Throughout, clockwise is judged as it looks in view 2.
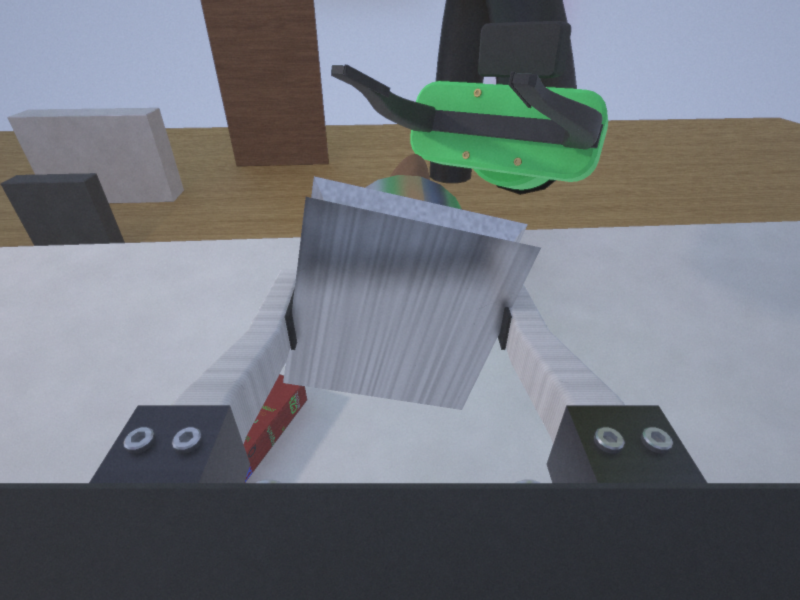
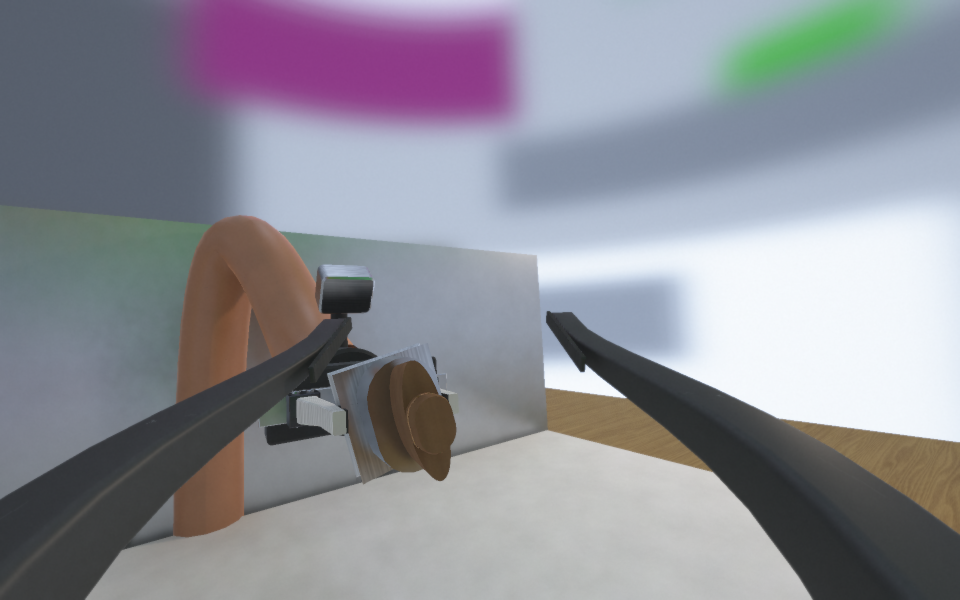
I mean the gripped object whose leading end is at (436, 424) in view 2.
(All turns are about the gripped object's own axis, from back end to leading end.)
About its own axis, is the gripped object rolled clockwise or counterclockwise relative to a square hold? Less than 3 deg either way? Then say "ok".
counterclockwise
